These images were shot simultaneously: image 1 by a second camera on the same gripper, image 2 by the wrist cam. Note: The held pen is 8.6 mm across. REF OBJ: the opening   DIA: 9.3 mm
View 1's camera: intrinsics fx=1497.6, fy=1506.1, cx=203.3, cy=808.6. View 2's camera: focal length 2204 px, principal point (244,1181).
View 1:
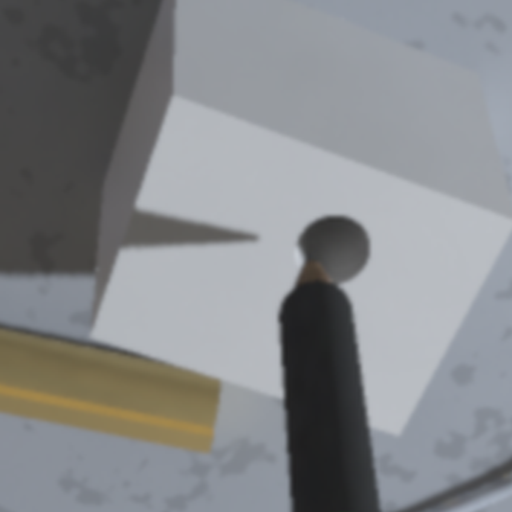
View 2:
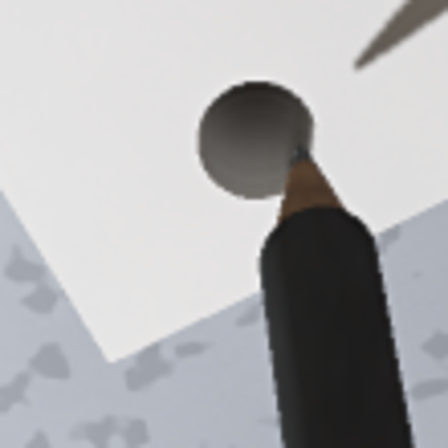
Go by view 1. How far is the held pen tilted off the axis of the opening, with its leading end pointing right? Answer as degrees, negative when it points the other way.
0
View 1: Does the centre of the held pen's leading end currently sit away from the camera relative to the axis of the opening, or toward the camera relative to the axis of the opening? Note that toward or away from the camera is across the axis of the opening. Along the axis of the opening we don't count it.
Toward
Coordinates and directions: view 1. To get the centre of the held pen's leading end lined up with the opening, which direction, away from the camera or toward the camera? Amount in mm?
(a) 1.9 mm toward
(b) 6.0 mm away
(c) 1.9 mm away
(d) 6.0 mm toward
c
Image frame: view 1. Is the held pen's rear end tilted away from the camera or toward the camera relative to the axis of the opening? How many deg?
Toward, 4 deg
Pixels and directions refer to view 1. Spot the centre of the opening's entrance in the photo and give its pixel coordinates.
(332,250)
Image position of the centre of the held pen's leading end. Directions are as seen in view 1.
(309,256)
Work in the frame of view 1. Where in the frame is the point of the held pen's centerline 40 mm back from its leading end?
(327,435)
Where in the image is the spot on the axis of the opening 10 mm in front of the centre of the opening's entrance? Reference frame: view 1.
(337,294)
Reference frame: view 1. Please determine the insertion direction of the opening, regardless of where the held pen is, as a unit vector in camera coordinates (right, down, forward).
[0.00, -0.76, 0.65]
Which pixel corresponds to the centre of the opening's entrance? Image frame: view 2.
(257,141)
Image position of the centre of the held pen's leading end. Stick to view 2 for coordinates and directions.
(300,149)
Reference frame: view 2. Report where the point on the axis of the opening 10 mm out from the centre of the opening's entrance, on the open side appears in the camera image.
(260,208)
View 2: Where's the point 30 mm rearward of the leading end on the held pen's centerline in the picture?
(339,391)
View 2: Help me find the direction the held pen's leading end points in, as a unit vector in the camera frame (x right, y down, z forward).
[-0.07, -0.82, 0.57]
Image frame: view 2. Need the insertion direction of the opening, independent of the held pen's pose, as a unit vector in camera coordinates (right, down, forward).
[-0.02, -0.79, 0.61]
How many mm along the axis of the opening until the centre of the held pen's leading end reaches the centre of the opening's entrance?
3.9 mm
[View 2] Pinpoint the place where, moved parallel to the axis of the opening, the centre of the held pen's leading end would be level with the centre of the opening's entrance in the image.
(298,123)
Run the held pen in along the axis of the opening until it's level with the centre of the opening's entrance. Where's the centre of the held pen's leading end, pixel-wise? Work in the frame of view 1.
(308,239)
